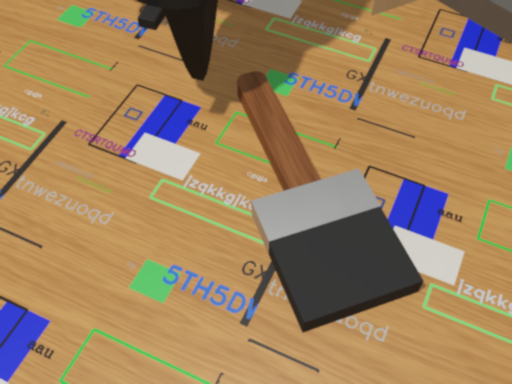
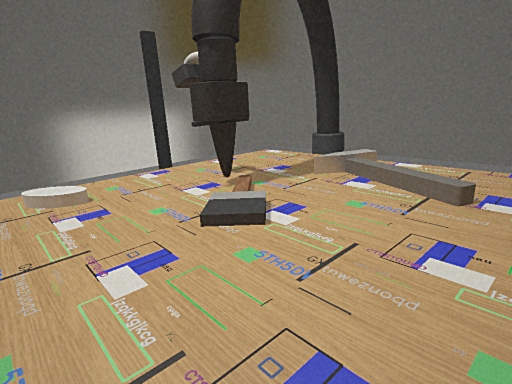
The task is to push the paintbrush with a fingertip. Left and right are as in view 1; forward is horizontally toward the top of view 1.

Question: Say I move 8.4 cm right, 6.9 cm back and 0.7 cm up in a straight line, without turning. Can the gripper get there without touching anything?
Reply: No.
